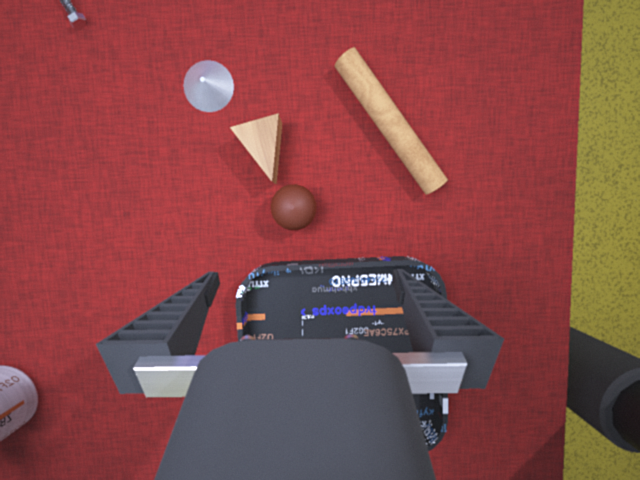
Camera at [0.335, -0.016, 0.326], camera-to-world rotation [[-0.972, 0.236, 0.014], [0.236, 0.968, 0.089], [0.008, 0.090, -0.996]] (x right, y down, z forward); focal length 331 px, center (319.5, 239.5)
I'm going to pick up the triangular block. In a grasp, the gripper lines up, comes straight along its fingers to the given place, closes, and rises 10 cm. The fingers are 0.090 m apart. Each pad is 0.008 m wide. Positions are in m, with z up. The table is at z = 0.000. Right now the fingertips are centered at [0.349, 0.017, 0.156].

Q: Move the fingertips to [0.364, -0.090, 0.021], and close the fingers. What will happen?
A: It's held firmly, and lifts cleanly.

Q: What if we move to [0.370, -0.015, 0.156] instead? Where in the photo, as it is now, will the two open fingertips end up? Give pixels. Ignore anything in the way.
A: [164, 228] and [340, 226]

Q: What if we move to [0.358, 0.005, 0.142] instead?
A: [207, 256] and [367, 255]

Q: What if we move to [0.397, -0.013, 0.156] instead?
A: [114, 243] and [289, 241]

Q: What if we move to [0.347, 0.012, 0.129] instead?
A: [235, 260] and [385, 258]
